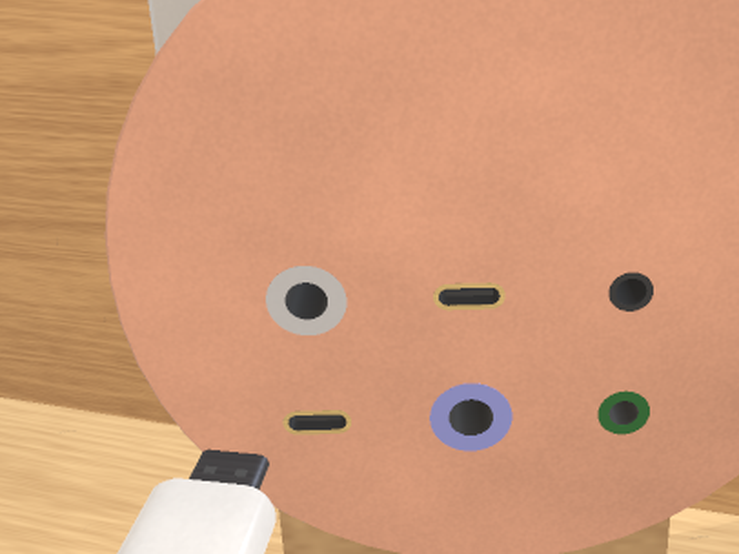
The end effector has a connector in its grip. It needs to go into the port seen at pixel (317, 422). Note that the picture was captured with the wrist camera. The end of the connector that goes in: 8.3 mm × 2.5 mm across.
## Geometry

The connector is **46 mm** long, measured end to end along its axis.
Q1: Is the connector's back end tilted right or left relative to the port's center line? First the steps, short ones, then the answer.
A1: Tip at x=235, y=458
10 mm back along its center line: x=204, y=526
If it were straight, that would be at x=215, y=525
The difference has a component of 10.5 px left
At about 9.4 px/mm, that's 10.5 / 9.4 = 1.1 mm
Its back end leans asin(1.1 / 10) = 6° that way, so its tip points right
=> Left

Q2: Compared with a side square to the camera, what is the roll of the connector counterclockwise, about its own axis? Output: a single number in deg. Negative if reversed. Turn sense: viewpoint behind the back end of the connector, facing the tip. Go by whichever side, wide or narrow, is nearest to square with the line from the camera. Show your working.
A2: Across its tip, its midline runs from x=202, y=455 to x=269, y=462
Square to the camera, that would run from x=203, y=445 to x=267, y=472
So it's rolled about 23° counterclockwise
=> 23

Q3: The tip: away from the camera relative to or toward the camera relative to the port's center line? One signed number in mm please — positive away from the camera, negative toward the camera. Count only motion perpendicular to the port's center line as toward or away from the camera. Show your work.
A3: Tip at x=235, y=458, port at x=317, y=422
Gap along the axis ≈ 20.3 mm
Pushed straight in, it lands at x=267, y=355
Its miss has a component of 56.1 px toward the camera
Scale that way ≈ 5.78 px/mm
Offset = 56.1 / 5.78 = 9.7 mm
=> -9.7
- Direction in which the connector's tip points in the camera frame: [0.10, -0.36, 0.93]
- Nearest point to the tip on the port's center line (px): x=296, y=534
